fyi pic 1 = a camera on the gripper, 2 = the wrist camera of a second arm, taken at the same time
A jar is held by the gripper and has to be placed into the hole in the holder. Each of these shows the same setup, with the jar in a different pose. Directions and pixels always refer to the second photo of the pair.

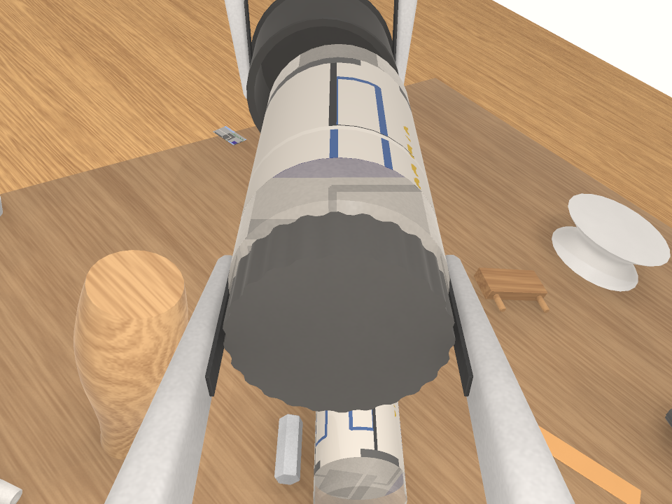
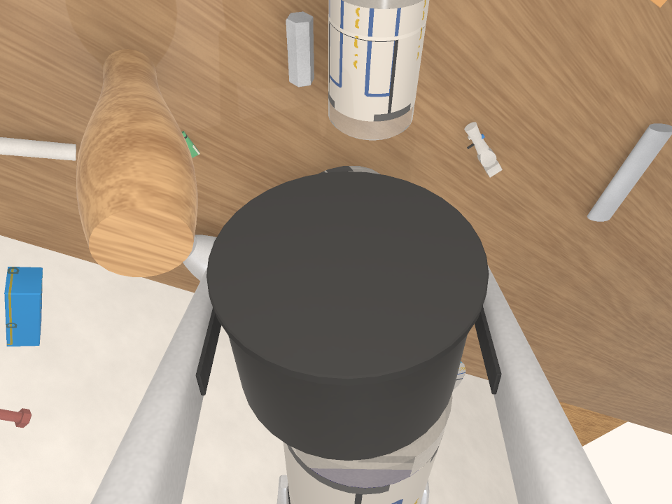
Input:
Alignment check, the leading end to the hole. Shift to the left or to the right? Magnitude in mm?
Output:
Left, 4.5 mm

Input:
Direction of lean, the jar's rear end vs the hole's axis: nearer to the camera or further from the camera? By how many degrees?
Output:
0°

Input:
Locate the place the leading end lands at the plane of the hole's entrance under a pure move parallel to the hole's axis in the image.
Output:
[366, 355]

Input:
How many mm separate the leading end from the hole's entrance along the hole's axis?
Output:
10.9 mm

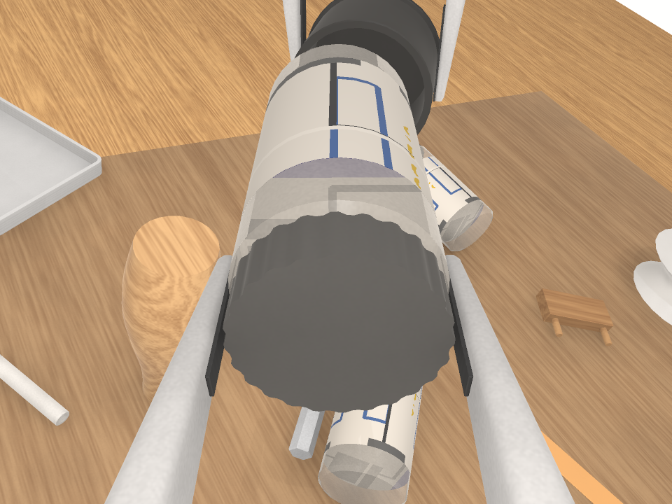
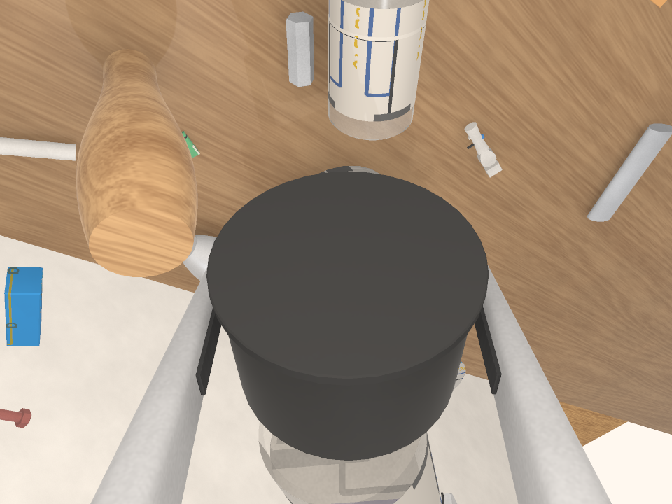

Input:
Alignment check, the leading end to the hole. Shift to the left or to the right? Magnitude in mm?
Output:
Right, 3.0 mm

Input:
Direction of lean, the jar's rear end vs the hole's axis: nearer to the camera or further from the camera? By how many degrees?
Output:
0°

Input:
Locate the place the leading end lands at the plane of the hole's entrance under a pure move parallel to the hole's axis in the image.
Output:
[335, 369]

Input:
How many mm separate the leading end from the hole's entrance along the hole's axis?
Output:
22.6 mm

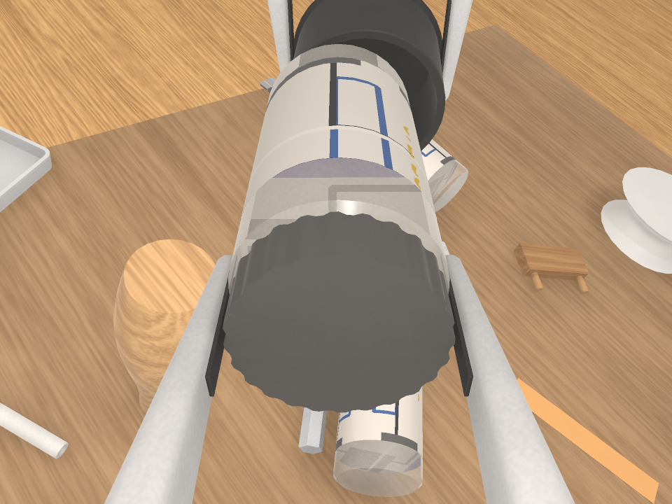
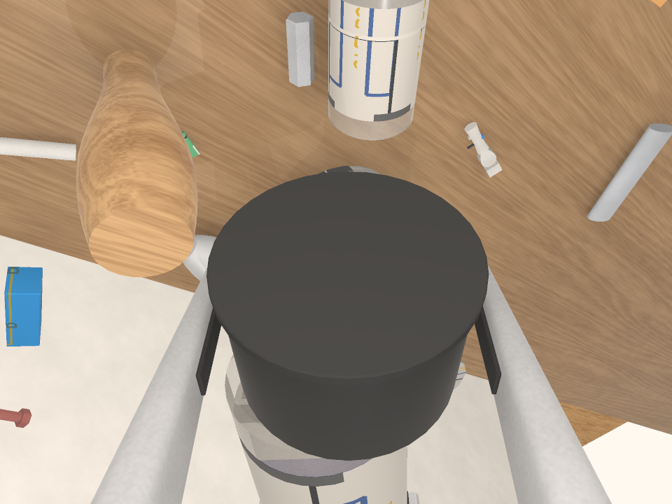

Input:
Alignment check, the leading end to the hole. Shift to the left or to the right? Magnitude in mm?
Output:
Right, 8.2 mm

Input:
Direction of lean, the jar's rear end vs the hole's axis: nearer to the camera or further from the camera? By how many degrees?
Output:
Nearer, 7°

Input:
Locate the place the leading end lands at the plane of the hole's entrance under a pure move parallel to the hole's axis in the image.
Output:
[313, 356]

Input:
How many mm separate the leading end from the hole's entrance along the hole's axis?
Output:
3.0 mm

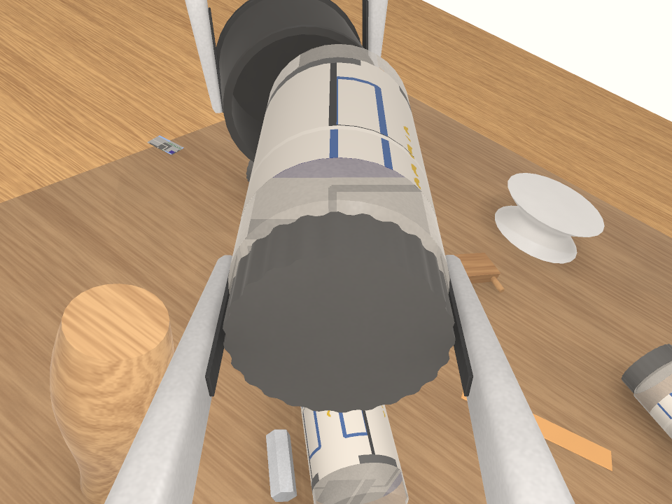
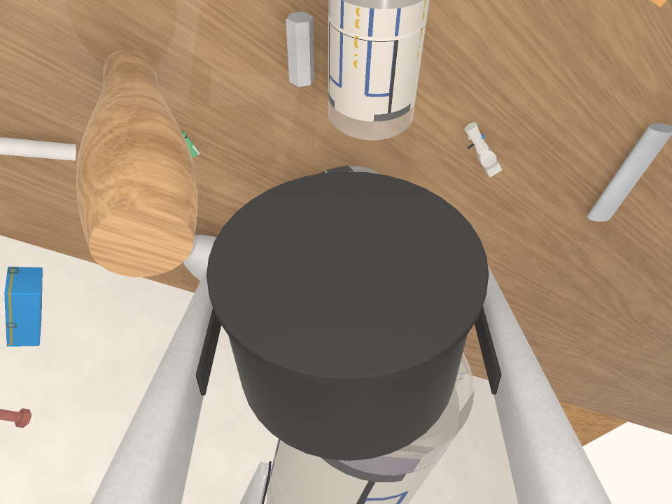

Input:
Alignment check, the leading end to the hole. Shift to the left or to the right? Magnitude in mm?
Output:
Left, 10.2 mm

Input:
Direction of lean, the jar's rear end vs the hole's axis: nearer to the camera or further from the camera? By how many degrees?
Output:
Nearer, 1°

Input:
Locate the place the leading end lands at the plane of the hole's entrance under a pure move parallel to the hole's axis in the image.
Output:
[390, 354]

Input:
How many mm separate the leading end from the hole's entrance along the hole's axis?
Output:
4.2 mm
